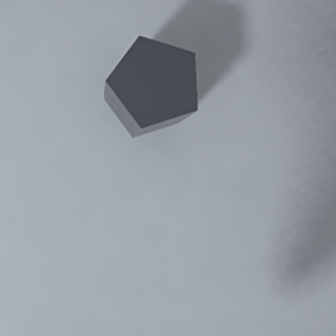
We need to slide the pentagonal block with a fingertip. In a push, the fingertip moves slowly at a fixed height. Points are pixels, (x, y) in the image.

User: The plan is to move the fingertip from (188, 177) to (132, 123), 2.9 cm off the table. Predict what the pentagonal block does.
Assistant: It slides, and turns clockwise by about 20° (seen from above).
